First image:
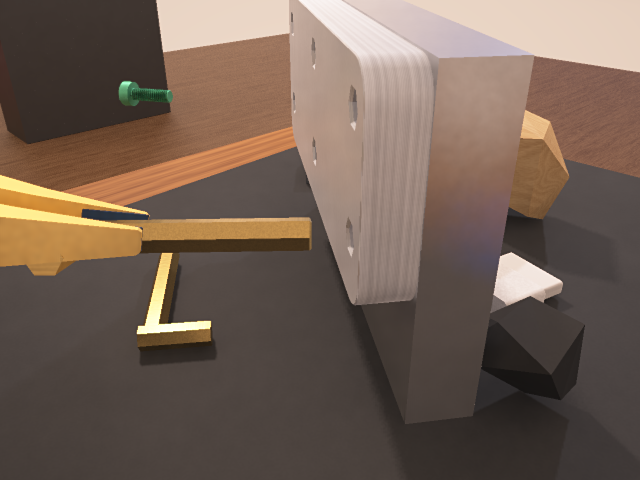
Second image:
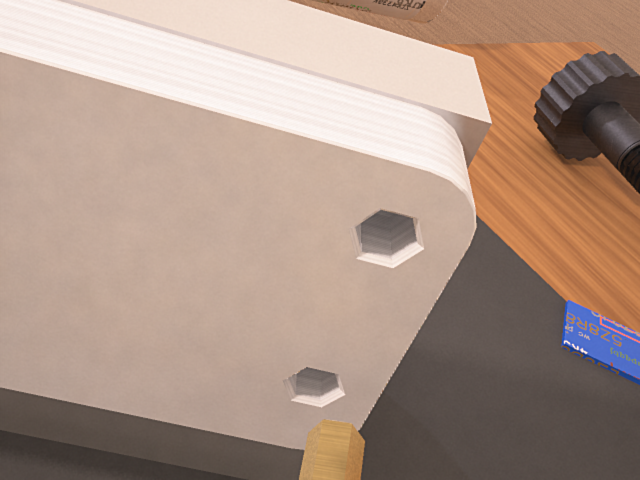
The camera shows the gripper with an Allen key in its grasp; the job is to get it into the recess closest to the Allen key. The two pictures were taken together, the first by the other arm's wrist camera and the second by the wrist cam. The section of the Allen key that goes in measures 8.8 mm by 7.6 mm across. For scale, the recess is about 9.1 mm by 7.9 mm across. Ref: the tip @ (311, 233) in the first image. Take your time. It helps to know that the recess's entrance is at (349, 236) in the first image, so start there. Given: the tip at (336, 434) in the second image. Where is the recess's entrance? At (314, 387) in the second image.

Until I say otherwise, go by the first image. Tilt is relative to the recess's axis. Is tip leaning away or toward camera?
toward
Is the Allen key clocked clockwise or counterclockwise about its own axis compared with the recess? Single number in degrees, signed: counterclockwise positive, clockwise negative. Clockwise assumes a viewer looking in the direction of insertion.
16
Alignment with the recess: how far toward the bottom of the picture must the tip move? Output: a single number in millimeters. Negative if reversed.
2
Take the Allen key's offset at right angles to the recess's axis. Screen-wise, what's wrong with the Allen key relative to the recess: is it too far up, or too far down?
It's too far up on the screen.
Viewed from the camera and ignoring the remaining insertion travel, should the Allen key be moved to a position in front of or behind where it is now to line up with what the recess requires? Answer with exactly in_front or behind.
behind
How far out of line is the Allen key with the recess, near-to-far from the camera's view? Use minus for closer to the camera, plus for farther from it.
-4 mm
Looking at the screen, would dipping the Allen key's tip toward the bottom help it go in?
No
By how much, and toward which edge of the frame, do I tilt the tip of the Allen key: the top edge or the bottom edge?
3° toward the top edge
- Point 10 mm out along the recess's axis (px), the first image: (311, 239)
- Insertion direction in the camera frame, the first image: [0.99, -0.07, 0.13]
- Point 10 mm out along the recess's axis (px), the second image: (311, 439)
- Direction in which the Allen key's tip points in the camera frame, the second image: [0.16, -0.62, 0.77]
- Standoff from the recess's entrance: 11 mm
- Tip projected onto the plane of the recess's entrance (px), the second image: (338, 379)
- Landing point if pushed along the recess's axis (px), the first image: (352, 230)
